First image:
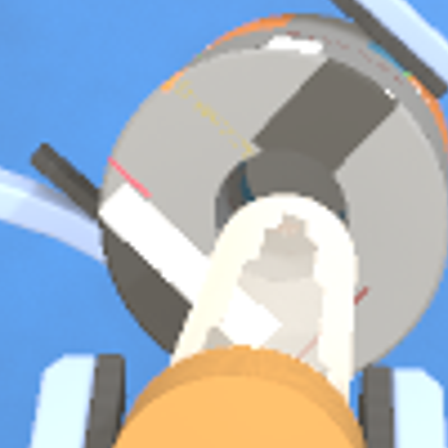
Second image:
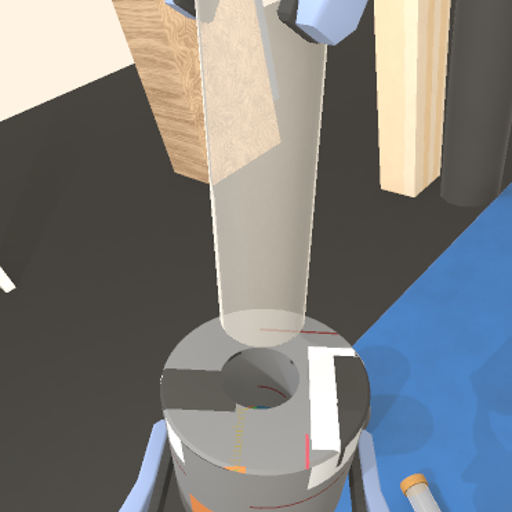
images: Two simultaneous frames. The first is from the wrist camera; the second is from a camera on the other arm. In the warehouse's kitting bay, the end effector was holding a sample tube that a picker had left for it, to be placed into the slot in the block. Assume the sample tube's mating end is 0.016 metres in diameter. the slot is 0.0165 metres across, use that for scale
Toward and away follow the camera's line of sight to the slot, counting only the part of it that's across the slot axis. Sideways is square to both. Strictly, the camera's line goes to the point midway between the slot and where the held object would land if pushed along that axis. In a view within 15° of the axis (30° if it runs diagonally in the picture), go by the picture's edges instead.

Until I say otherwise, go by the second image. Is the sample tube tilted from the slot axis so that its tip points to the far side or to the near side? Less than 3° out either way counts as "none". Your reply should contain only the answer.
none
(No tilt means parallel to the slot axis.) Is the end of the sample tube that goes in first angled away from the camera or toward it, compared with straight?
toward
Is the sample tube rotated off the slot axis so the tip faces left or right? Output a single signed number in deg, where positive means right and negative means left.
2
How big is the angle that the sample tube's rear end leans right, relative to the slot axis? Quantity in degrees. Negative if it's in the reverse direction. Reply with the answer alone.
-2
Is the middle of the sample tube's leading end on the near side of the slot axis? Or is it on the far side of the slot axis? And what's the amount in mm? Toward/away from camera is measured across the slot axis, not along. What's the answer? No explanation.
Far side, 2.8 mm
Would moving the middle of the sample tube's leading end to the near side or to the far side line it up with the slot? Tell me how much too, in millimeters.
Near side, 2.8 mm
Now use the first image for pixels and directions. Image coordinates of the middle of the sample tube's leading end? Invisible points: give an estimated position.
(285, 261)
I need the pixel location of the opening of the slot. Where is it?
(280, 216)
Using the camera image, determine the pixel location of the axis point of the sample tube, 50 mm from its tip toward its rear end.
(249, 431)
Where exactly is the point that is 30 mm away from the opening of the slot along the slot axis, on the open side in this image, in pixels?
(248, 286)
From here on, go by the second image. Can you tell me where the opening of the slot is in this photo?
(260, 376)
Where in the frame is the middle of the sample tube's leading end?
(262, 320)
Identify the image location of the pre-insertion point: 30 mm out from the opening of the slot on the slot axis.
(265, 258)
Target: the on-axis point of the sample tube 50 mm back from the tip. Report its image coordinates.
(263, 6)
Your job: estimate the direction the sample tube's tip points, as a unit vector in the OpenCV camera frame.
[-0.04, 0.73, 0.68]
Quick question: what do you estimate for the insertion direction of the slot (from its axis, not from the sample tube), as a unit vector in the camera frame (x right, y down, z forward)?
[-0.08, 0.70, 0.71]
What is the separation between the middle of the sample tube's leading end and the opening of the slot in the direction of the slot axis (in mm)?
13.4 mm
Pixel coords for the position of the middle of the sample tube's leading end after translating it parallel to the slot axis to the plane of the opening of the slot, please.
(260, 366)
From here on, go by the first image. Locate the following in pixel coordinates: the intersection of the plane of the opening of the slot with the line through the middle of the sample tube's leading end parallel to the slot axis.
(297, 231)
